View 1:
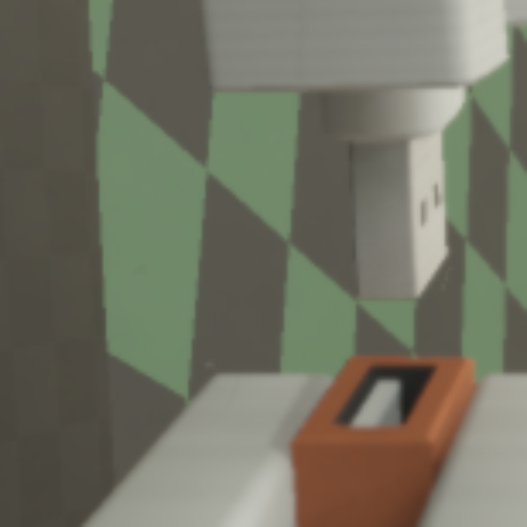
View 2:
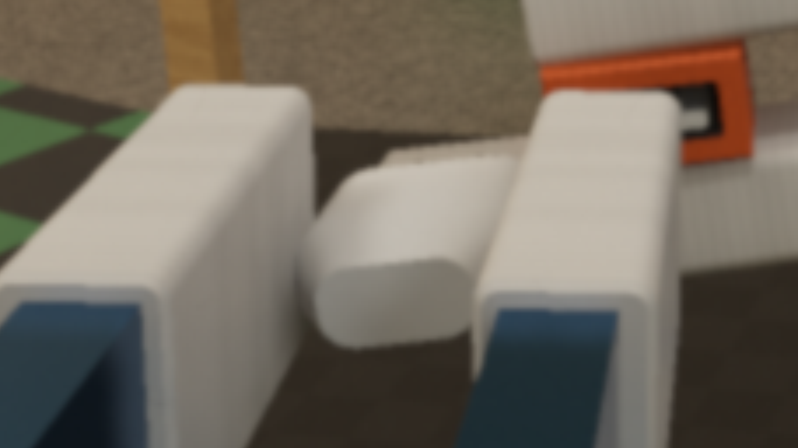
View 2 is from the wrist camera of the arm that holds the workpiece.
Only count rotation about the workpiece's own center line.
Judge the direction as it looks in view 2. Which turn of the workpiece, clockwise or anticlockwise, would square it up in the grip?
clockwise
